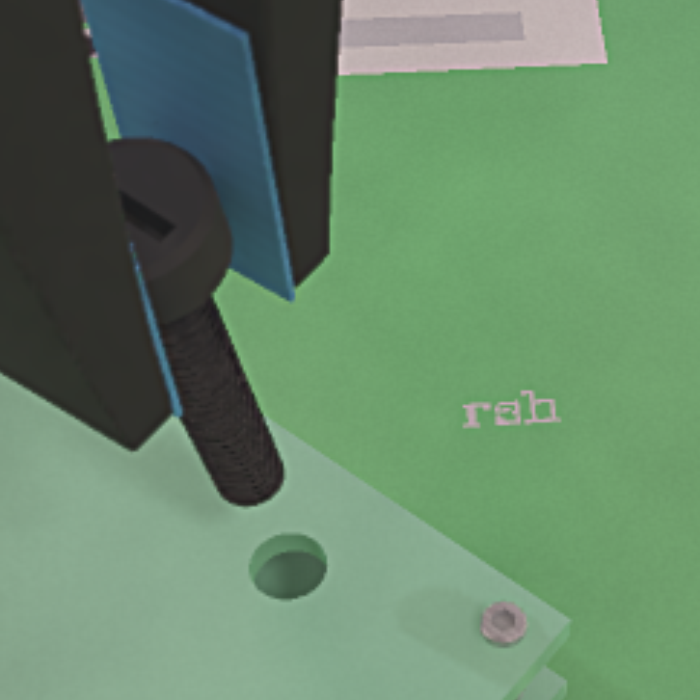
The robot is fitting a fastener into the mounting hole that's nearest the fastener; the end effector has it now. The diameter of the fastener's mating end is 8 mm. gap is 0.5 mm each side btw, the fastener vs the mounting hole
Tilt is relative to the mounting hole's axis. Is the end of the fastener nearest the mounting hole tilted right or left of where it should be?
right
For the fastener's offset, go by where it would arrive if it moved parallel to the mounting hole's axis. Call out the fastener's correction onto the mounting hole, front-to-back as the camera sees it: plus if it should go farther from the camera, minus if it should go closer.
-4 mm
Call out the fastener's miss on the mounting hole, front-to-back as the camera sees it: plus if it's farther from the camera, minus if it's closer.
+4 mm
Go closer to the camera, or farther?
Closer.
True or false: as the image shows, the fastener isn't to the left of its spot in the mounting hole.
False
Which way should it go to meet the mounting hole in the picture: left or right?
Right
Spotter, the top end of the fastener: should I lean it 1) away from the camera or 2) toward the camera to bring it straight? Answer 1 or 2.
1
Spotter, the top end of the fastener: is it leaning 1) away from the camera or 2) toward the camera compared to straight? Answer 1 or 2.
2
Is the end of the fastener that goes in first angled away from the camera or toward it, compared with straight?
away
